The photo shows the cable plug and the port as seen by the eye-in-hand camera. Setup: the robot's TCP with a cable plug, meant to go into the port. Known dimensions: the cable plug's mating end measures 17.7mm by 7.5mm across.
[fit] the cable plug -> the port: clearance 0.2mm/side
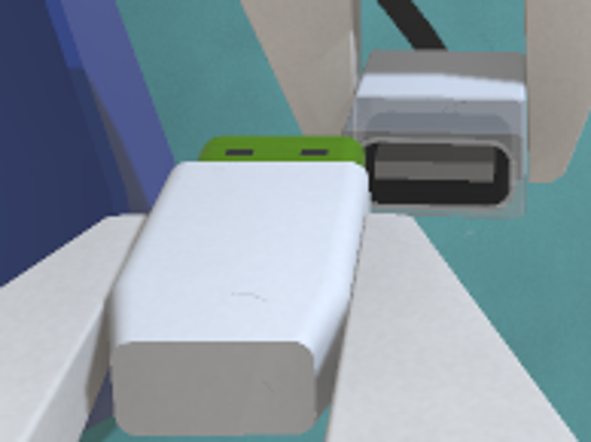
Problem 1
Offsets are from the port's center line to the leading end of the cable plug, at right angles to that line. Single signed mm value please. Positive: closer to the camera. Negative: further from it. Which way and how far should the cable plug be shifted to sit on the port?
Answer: -1.2
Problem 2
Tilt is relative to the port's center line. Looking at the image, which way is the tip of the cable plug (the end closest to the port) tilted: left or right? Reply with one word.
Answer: left
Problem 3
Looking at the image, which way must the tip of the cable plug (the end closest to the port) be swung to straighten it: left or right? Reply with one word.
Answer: right
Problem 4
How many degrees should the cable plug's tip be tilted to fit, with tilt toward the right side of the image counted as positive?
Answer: 3.4°
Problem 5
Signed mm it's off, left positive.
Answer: 16.4 mm
